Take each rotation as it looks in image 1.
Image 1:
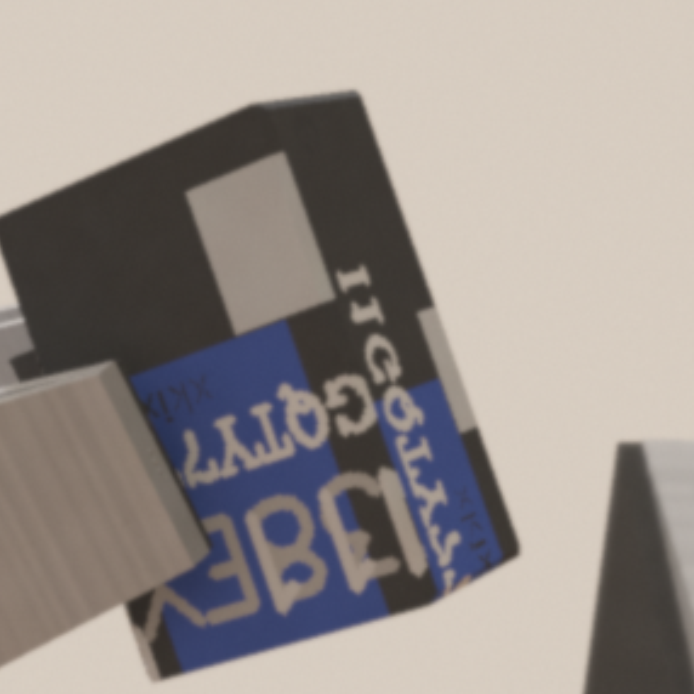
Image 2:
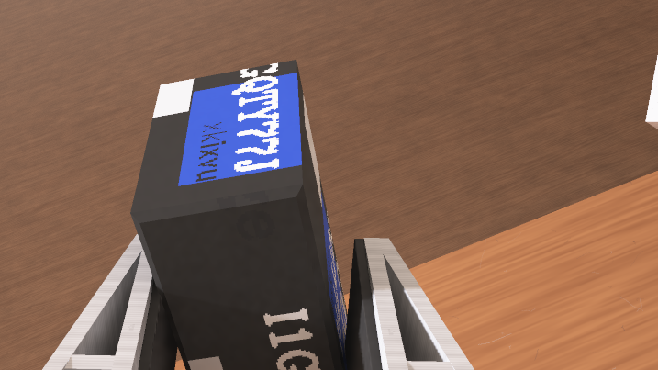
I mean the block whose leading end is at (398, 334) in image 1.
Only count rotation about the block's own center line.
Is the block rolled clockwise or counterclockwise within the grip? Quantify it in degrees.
Clockwise, 12°
